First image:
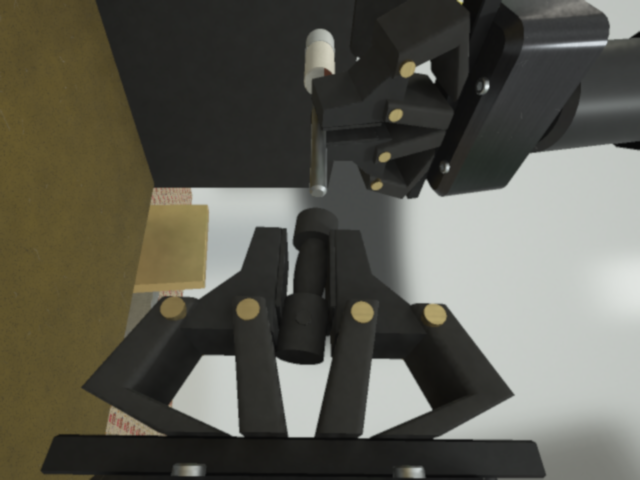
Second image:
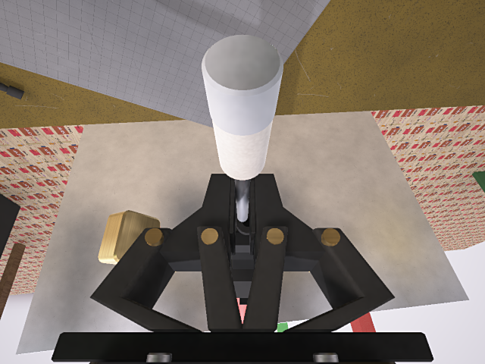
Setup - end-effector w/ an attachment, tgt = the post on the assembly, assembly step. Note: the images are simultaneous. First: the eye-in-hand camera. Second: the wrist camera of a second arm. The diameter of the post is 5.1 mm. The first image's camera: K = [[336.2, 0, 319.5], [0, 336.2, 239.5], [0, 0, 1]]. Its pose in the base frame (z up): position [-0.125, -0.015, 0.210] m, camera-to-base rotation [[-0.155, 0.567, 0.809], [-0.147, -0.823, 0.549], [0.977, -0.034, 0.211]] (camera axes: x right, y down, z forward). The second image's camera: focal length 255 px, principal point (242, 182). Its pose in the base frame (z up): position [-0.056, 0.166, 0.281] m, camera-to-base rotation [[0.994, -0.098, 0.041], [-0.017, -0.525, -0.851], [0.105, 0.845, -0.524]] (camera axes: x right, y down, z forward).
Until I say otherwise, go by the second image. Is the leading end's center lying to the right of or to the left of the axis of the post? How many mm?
Right, 3 mm
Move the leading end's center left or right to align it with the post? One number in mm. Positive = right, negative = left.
-3
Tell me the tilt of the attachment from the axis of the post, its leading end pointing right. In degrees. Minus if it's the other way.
0.4
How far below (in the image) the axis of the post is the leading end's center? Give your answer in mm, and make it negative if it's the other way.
0
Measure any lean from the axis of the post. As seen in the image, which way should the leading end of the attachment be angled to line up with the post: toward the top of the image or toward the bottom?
top
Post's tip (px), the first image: (317, 193)
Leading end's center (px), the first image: (317, 220)
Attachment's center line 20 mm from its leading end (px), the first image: (309, 282)
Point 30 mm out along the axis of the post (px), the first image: (316, 283)
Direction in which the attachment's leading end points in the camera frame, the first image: [0.10, -0.81, 0.58]
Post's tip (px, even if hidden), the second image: (242, 217)
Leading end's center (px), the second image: (247, 221)
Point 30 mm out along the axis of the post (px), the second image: (242, 230)
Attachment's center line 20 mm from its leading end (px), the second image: (246, 226)
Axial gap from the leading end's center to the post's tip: 8 mm
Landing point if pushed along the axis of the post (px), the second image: (247, 217)
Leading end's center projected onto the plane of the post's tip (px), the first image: (317, 199)
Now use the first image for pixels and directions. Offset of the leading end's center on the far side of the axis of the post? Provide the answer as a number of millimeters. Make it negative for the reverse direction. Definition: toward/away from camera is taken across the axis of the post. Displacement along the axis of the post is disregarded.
3
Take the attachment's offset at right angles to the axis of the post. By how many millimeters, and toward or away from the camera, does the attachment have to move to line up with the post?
3 mm toward the camera.
